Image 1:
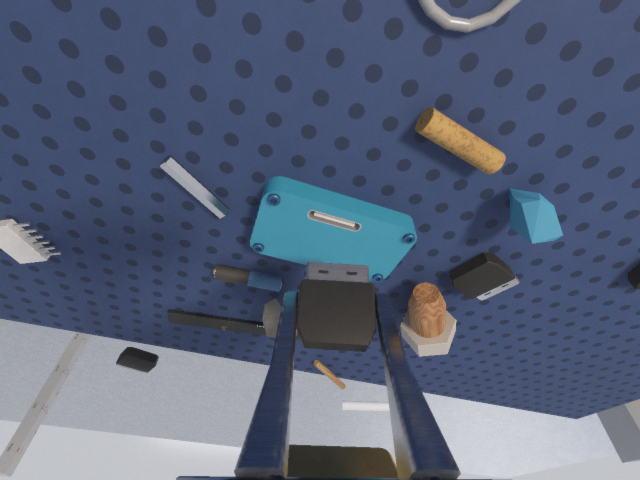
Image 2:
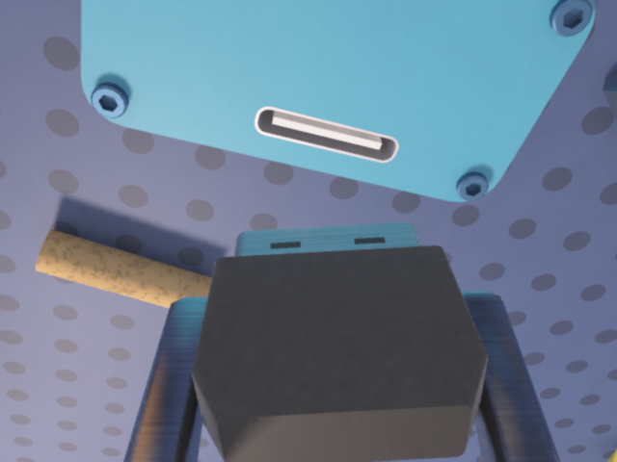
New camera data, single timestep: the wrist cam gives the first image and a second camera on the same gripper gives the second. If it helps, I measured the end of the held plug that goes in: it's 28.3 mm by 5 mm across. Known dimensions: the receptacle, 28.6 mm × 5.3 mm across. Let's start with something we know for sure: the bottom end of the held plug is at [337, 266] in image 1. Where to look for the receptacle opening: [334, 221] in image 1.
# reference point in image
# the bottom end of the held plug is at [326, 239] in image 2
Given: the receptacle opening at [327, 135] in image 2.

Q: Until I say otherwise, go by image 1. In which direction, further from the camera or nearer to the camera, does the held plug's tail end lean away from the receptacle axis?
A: Further
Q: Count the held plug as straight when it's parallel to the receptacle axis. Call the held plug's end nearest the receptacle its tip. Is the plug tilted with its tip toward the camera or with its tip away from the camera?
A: It's tilted 8° with its tip toward the camera.
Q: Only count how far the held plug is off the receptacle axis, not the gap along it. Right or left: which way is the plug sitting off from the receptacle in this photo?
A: right
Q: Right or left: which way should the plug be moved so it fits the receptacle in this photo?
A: left
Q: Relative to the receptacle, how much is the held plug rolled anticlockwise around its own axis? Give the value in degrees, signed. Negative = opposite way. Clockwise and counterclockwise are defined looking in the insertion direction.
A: 18
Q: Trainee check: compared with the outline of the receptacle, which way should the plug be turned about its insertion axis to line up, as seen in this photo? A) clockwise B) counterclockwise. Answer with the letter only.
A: A
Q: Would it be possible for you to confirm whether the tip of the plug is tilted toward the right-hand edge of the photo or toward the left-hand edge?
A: It is tilted toward the right-hand edge.
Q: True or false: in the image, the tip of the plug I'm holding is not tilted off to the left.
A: True
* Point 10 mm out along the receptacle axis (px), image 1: [334, 234]
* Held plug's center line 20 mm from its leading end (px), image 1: [336, 306]
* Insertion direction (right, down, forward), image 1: [0.03, -0.71, 0.70]
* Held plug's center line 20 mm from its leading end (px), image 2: [334, 324]
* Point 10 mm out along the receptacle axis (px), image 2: [329, 162]
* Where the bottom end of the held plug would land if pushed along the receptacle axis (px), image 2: [321, 138]
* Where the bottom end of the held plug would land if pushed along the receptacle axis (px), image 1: [336, 220]
